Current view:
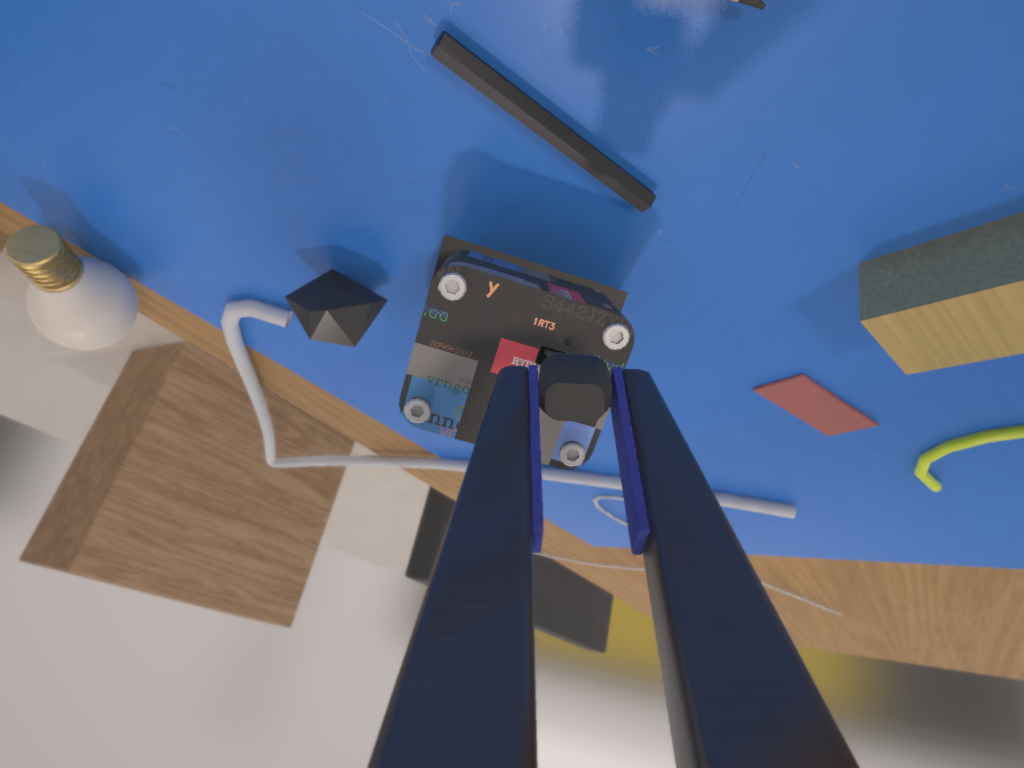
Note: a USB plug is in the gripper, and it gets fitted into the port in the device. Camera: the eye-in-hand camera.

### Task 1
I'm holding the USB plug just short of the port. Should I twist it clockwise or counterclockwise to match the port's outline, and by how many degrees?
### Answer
Clockwise, 16 degrees.
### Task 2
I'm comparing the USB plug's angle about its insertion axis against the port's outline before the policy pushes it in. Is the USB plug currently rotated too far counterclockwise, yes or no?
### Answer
Yes.
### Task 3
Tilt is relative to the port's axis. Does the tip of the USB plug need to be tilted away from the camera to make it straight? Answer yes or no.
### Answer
no
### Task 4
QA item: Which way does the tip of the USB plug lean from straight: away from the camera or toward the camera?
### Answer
The tip leans 4° away from the camera.
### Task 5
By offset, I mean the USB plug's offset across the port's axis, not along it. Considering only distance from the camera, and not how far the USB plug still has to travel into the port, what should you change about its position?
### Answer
Move it farther from the camera
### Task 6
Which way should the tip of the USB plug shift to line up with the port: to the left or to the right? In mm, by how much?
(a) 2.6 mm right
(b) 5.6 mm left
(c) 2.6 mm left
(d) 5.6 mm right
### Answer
c
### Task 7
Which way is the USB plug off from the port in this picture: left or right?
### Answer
right
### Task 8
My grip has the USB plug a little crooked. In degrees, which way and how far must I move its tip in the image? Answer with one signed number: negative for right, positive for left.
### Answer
4°
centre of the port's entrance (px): (561, 360)
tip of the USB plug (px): (573, 362)
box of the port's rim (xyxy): [535, 345, 587, 376]
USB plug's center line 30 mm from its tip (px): (574, 402)
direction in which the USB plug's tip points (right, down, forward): [0.08, -0.27, 0.96]
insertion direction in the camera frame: [-0.01, -0.31, 0.95]
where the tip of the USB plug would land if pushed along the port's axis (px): (565, 343)
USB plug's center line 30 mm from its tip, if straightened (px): (589, 407)
